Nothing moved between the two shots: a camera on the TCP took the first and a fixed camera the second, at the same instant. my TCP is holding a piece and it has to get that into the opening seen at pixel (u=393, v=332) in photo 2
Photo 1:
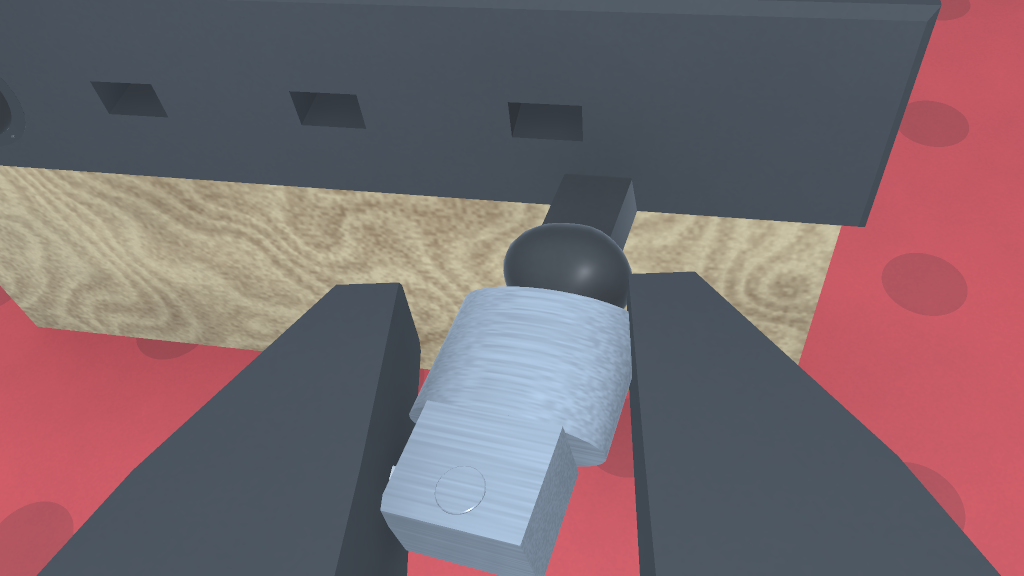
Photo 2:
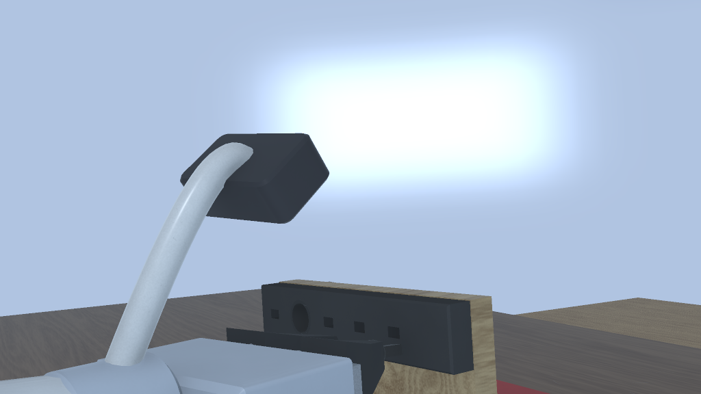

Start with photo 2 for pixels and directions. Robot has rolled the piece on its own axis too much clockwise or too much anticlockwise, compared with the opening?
anticlockwise
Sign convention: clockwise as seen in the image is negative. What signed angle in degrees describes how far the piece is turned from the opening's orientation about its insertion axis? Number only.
8.4
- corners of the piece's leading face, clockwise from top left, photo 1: [567, 173], [631, 177], [636, 207], [574, 202]
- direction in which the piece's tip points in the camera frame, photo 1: [0.33, -0.75, 0.57]
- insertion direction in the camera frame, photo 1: [0.18, -0.78, 0.60]
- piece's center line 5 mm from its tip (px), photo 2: [389, 350]
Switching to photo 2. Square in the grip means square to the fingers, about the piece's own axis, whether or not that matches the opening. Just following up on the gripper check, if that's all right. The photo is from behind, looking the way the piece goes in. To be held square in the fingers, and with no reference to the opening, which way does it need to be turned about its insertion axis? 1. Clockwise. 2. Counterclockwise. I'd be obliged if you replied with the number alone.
1
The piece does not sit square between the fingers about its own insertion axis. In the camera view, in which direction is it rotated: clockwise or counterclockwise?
Counterclockwise
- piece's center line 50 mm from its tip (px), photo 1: [462, 538]
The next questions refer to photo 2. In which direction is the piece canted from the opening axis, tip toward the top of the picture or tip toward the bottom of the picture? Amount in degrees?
down, 2.6 deg
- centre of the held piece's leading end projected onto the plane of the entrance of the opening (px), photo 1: [605, 167]
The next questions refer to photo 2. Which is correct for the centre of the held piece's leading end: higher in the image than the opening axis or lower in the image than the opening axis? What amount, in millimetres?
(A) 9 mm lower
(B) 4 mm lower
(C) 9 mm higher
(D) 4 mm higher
A
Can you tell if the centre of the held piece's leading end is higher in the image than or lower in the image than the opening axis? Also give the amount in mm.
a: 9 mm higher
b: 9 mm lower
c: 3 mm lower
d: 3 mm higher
b
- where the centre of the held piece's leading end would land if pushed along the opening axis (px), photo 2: [403, 348]
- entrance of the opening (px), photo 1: [545, 122]
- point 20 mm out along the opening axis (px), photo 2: [364, 338]
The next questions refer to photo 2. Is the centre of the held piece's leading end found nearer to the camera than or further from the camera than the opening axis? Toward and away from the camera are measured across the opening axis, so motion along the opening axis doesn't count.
nearer
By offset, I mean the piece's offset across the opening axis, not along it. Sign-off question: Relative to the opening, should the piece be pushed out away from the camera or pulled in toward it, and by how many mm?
Out away from the camera, 6 mm
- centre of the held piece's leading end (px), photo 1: [601, 190]
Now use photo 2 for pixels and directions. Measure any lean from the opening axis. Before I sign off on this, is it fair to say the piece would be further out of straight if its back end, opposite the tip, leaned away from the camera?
Yes
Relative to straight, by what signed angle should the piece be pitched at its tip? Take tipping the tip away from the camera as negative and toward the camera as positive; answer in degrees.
-8.7°
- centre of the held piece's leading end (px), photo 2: [397, 349]
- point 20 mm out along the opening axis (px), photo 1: [518, 236]
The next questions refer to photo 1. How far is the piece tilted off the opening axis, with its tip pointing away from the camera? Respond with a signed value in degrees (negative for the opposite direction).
-1.1
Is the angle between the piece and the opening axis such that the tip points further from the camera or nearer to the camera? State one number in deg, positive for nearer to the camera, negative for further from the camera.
+1.1
